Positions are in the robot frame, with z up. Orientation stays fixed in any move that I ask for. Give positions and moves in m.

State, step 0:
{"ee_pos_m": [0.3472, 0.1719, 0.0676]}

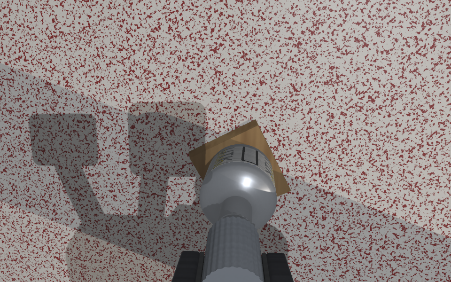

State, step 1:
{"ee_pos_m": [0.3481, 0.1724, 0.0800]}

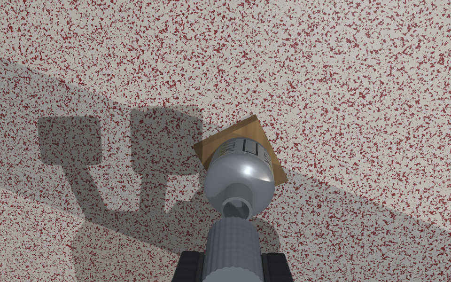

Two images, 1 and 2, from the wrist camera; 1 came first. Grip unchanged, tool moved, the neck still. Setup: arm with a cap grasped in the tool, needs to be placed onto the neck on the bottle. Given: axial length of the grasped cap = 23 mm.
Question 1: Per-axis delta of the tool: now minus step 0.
[0.0009, 0.0005, 0.0124]
